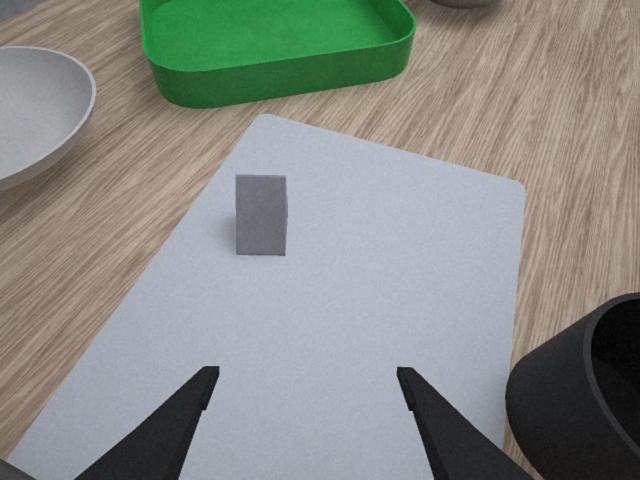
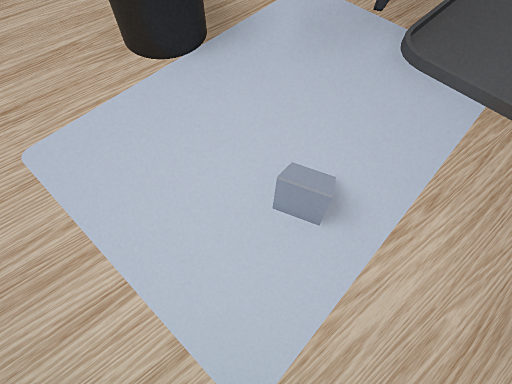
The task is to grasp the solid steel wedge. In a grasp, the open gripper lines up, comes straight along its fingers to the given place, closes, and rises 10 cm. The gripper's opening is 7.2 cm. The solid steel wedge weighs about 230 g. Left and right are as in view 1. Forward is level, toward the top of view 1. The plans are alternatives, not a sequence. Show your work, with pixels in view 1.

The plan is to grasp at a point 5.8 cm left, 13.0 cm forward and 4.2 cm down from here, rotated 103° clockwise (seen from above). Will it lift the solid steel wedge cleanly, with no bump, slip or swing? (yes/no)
Open fingertips: (206, 234) and (244, 157)
Their height above the table: 2.9 cm
Way in: clear.
Between the pads: nothing. They close 0.5 cm short of it.
Answer: no

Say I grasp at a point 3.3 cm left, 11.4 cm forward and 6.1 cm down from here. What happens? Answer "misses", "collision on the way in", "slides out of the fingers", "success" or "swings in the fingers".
Open fingertips: (212, 228) and (314, 229)
Their height above the table: 1.0 cm
Way in: clear.
The fingers overlap it by 0.6 cm from their tips.
Width at the pads: 3.3 cm
Once gripped, the pads press on it head-on.
Weight: about 230 g
Center of mass: (262, 214)
The pads can hold that.
Answer: success
